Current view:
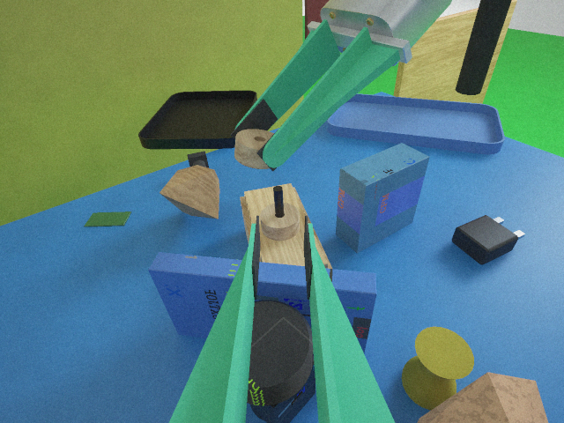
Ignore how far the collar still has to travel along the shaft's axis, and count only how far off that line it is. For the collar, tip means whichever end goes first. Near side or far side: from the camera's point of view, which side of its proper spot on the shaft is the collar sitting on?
Near side

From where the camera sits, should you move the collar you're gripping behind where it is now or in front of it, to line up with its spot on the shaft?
Behind

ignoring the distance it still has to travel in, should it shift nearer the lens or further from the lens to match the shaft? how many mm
further from the lens, 3 mm

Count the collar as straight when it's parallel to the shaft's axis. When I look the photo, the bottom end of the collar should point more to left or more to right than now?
right

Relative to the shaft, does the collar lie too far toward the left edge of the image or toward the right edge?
It lies too far toward the left edge.

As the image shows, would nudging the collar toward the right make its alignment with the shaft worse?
No
